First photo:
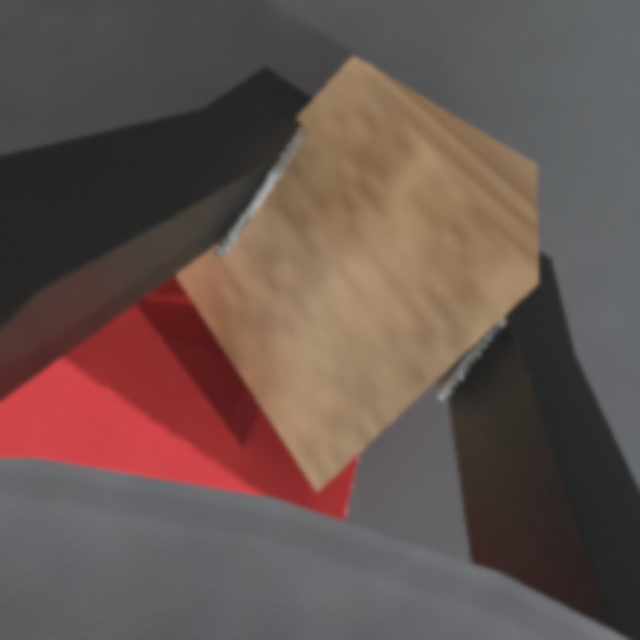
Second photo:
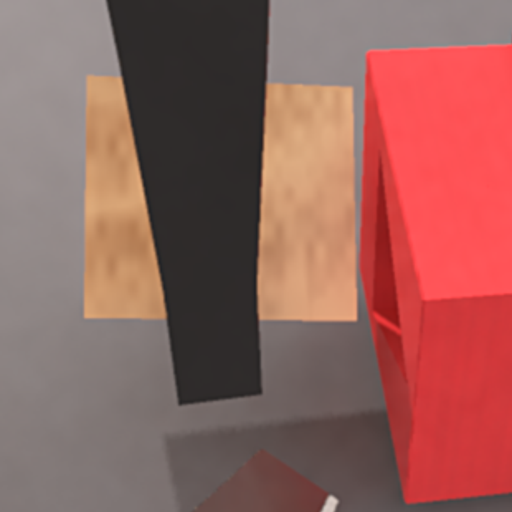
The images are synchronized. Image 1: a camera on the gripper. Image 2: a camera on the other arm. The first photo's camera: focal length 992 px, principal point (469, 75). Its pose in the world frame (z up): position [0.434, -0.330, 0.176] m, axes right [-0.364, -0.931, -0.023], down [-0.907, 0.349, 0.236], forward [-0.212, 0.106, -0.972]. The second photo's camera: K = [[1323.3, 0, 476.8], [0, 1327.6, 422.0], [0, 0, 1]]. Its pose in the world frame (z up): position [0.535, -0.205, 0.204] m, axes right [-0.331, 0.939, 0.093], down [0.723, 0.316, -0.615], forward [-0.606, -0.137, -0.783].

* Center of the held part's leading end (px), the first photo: (286, 357)
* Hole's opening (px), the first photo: (213, 327)
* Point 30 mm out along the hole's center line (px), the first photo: (324, 189)
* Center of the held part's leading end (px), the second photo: (348, 222)
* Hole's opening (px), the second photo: (385, 280)
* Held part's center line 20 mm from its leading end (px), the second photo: (235, 219)
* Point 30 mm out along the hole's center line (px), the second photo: (215, 293)
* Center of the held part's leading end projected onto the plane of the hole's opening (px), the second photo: (376, 220)
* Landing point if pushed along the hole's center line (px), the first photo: (266, 380)
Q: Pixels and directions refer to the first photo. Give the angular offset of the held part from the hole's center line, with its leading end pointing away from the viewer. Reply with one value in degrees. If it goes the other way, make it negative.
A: 3
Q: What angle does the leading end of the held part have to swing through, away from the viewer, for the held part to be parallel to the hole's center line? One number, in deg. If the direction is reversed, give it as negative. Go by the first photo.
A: -3
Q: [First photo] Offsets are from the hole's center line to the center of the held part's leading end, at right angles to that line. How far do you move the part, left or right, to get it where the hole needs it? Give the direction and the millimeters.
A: 11.8 mm left
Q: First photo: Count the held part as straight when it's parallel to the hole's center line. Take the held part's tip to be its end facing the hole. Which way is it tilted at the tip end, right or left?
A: left
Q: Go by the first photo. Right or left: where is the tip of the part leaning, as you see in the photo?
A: left
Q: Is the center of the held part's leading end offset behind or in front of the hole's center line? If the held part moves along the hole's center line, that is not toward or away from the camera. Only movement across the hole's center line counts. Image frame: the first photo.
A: In front
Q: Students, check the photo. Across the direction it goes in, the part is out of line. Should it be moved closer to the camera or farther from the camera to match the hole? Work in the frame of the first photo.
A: Farther
